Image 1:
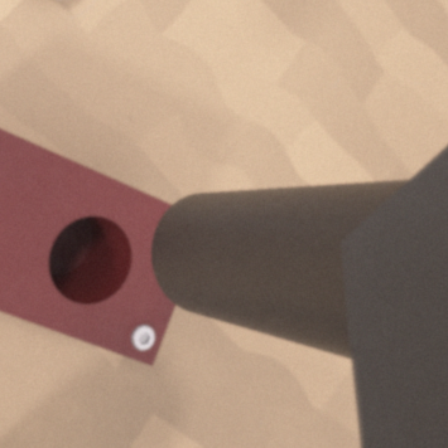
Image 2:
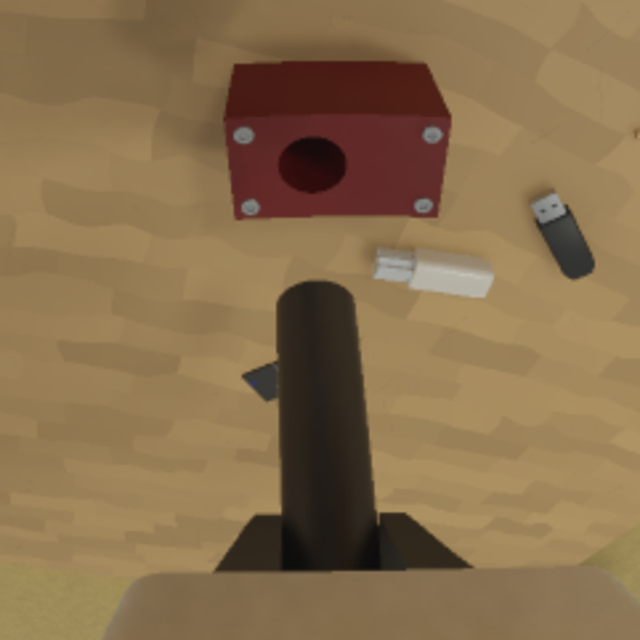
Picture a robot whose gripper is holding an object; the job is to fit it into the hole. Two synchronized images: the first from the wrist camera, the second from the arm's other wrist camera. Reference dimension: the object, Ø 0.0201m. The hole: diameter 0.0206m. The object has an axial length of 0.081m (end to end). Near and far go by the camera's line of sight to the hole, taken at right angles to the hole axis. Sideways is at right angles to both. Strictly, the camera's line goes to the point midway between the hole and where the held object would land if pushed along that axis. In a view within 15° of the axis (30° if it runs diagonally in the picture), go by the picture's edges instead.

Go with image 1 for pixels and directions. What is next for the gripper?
Tilt the object's tail end 6 degrees down in the image, pivoting on its tip. Move the object 11.0 mm down in the image. Then push it straight in.
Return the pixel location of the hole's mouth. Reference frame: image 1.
(91, 259)
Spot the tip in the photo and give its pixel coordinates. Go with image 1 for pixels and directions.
(200, 251)
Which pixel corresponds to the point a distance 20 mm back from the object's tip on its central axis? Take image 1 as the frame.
(260, 258)
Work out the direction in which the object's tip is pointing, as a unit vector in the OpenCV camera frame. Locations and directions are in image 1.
[-0.39, 0.21, 0.90]
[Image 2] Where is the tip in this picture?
(315, 301)
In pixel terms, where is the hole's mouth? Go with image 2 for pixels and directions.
(312, 165)
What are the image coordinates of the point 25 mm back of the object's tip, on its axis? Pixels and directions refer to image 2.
(320, 380)
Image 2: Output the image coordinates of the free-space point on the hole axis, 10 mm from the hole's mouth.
(313, 182)
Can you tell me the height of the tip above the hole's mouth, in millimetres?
50.5
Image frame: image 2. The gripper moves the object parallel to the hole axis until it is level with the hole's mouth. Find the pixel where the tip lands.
(310, 195)
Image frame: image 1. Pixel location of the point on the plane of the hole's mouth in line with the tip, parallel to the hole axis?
(112, 217)
